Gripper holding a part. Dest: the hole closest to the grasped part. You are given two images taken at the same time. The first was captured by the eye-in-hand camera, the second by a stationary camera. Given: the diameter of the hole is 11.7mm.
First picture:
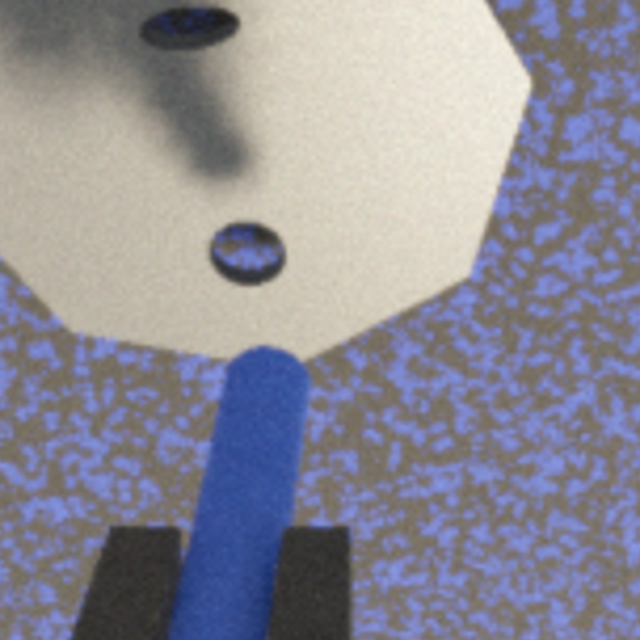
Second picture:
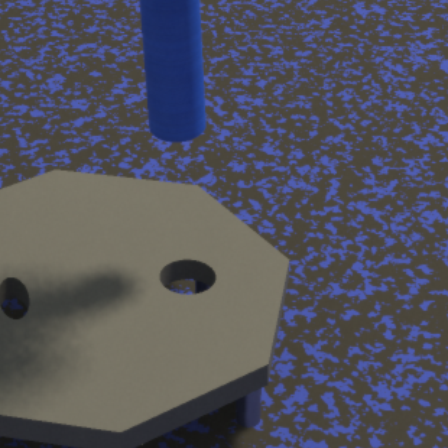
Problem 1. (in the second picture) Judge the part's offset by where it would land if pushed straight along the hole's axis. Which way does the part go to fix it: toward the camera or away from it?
Toward the camera, 4 mm.
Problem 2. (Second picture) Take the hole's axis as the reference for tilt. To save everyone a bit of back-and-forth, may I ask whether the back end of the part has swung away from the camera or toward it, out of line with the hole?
Toward
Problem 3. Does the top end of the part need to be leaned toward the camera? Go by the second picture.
No
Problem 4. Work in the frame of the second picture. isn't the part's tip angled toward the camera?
no
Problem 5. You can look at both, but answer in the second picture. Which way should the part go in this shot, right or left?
It should go right.
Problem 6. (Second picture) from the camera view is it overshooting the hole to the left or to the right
to the left
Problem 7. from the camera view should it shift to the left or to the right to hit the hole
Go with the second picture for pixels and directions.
to the right
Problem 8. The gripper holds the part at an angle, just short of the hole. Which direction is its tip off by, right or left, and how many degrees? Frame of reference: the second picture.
Right, 3 degrees
